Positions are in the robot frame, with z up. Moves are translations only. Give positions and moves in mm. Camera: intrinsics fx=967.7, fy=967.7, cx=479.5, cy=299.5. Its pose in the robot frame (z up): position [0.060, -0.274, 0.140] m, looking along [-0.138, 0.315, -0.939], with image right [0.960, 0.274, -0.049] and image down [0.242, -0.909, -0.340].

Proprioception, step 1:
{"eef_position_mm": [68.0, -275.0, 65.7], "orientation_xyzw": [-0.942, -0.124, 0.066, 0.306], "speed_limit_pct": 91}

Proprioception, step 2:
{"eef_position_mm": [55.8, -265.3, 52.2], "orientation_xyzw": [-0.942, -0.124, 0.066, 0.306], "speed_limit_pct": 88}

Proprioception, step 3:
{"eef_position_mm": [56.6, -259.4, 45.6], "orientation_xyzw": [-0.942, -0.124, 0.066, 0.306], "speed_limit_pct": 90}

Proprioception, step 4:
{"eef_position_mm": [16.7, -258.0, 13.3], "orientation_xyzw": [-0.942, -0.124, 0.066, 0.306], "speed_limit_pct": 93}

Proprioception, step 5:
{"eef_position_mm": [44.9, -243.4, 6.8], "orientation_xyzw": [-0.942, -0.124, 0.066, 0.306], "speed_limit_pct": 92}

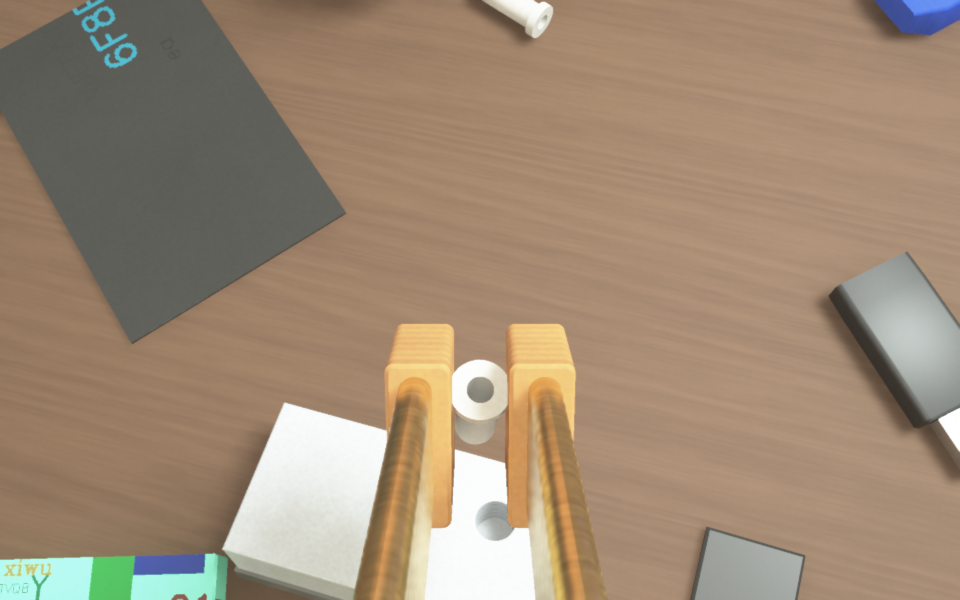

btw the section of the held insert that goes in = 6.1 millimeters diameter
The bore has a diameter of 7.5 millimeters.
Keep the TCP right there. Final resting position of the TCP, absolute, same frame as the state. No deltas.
[44.9, -243.4, 6.8]
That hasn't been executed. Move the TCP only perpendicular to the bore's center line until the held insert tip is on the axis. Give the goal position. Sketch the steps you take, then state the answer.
Now at [44.9, -243.4, 6.8]
Move by [4.1, -1.7, 0.3]
x: 44.9 + 4.1 = 49.0
y: -243.4 - 1.7 = -245.1
z: 6.8 + 0.3 = 7.1
So: [49.0, -245.1, 7.1]
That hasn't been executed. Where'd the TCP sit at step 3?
[56.6, -259.4, 45.6]
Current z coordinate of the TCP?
6.8
